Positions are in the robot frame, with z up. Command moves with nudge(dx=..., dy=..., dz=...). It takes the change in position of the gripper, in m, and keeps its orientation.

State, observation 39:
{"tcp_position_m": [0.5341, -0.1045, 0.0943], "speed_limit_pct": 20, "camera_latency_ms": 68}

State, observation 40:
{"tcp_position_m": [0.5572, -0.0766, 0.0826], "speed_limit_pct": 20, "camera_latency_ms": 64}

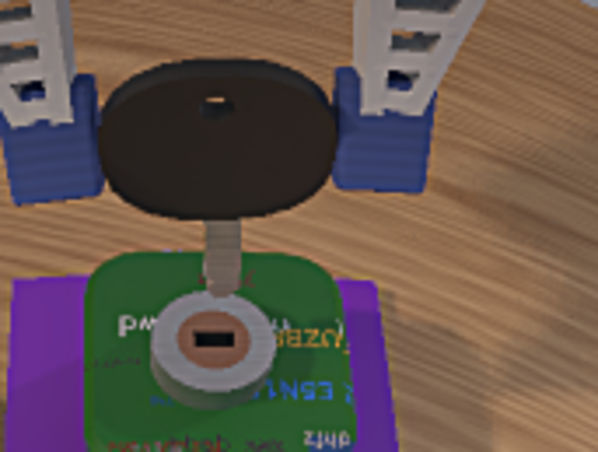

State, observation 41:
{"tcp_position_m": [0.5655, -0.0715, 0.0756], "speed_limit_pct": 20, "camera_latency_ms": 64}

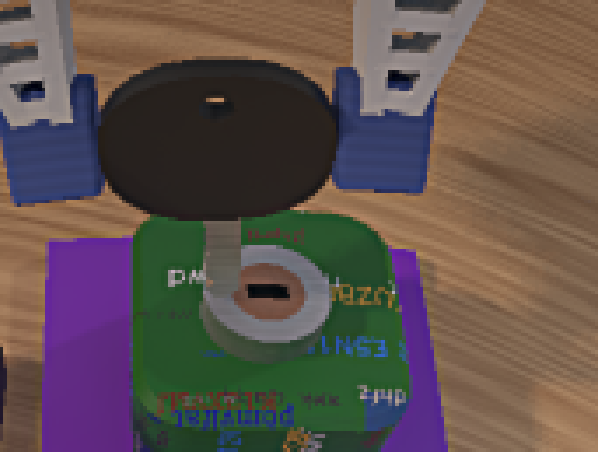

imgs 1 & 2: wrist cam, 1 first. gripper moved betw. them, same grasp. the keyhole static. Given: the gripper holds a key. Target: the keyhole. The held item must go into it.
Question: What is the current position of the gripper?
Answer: [0.5655, -0.0715, 0.0756]
